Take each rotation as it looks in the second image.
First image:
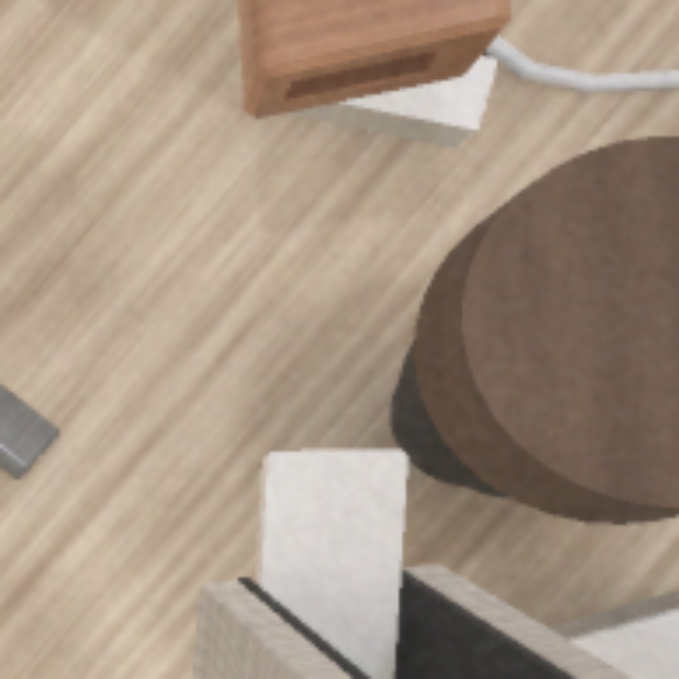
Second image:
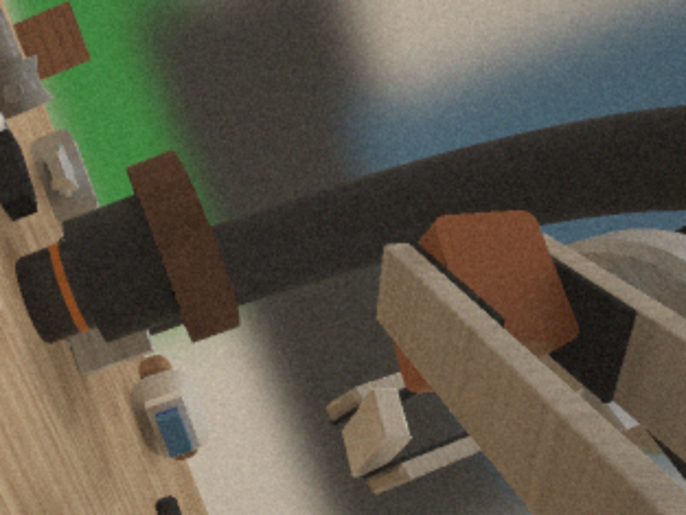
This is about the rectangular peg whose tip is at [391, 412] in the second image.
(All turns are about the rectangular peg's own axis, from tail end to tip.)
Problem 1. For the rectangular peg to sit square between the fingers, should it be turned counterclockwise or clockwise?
Counterclockwise
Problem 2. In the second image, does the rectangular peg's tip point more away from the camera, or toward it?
Toward
